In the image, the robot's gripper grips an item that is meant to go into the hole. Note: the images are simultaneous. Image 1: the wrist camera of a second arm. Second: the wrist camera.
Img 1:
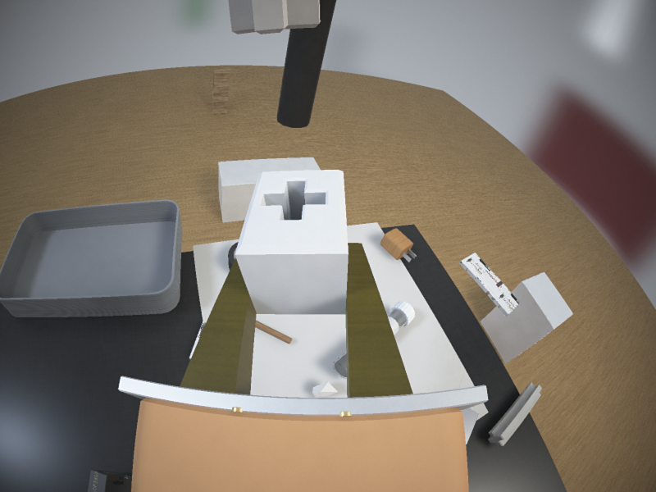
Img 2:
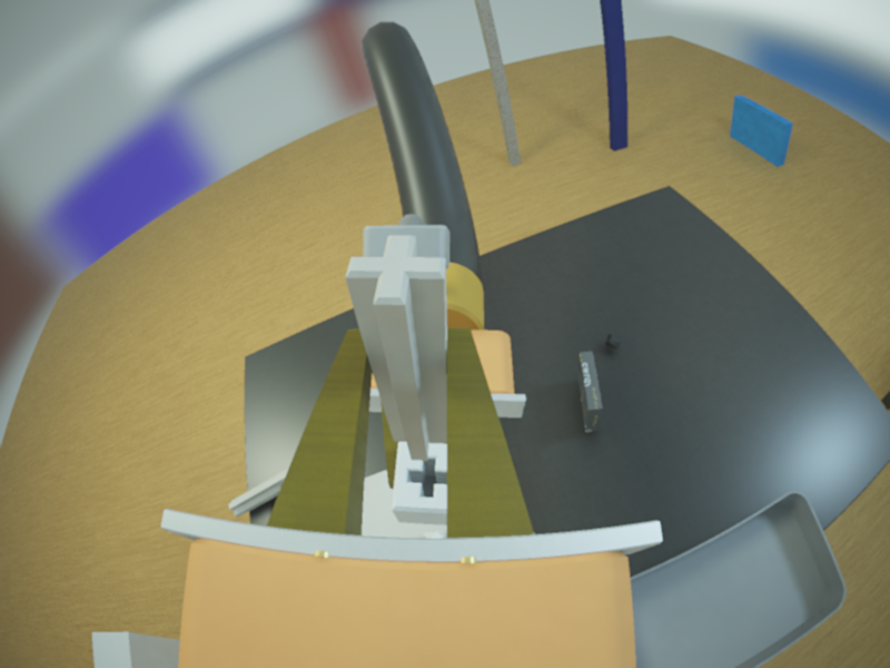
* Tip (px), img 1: (276, 29)
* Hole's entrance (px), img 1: (293, 196)
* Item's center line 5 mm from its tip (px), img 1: (275, 12)
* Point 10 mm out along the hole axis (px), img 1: (290, 174)
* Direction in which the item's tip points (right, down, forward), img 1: [0.02, 0.69, 0.72]
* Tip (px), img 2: (421, 436)
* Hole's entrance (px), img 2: (428, 476)
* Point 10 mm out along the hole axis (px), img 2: (427, 471)
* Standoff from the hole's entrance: 61 mm
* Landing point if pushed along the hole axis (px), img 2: (428, 476)
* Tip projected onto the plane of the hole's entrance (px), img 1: (293, 197)
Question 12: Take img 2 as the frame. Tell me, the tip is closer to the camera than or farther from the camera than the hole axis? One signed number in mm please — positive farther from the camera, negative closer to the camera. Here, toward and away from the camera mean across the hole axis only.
0
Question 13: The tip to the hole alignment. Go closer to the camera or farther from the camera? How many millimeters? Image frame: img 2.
0 mm
